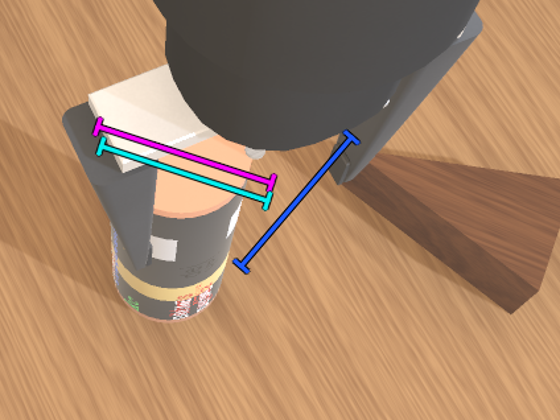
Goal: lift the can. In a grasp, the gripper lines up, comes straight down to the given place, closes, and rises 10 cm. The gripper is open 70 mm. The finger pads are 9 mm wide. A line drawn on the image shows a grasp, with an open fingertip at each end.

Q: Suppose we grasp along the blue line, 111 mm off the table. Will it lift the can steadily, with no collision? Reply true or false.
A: false
